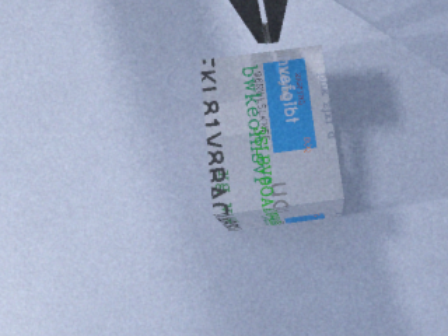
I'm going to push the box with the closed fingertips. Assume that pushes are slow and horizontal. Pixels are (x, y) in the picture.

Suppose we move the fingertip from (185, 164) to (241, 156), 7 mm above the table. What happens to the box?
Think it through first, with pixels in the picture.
In the picture, it goes mostly right.
The center of mass is at (273, 141). Projected to the push's height, it's at (276, 150).
The push's line passes through the center of mass.
Pushing right, through the center of mass, slides it with almost no turn.
Answer: It slides along with almost no turn.
